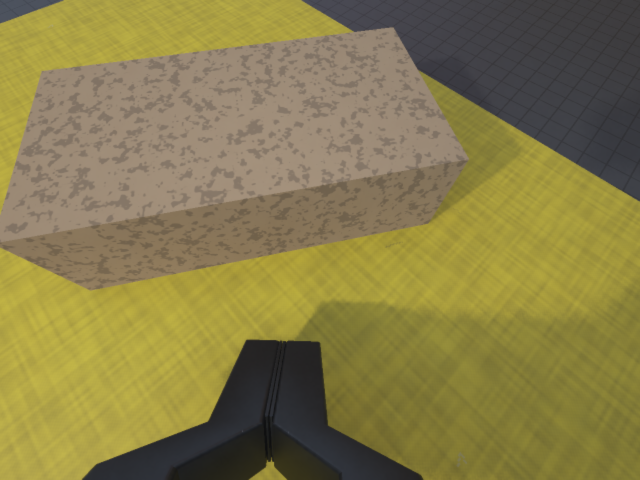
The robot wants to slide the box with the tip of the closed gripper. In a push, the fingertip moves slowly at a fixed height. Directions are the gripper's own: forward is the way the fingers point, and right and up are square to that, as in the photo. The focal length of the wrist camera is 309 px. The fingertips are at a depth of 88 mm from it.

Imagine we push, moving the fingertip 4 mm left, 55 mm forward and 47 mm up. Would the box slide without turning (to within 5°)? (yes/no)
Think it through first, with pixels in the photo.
The push goes from (283, 361) to (288, 162).
In the photo, it goes mostly up.
The center of mass is at (248, 152). Projected to the push's height, it's at (251, 163).
The push's line passes right of the center of mass.
Pushing up, right of the center of mass, turns it counterclockwise.
Answer: no

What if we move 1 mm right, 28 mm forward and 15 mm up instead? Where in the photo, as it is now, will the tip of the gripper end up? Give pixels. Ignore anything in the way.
(294, 269)

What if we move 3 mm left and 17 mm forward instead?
(280, 324)
